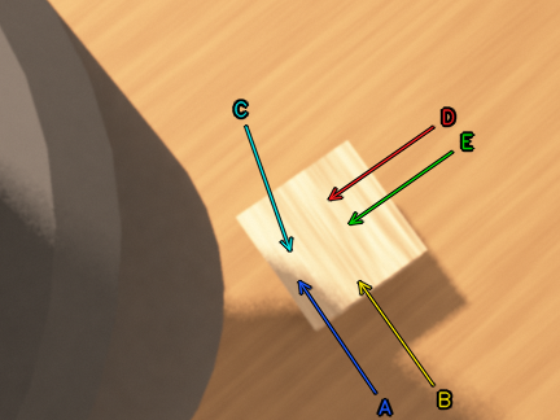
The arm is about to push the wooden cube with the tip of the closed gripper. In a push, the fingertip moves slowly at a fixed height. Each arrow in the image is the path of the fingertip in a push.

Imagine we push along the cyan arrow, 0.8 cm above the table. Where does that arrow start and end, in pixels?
From (246, 126) to (289, 249)

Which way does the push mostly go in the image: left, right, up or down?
down

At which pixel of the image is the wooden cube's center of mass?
(330, 243)

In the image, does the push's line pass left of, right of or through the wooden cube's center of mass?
Left of it

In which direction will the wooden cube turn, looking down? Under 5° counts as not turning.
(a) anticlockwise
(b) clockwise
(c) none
a
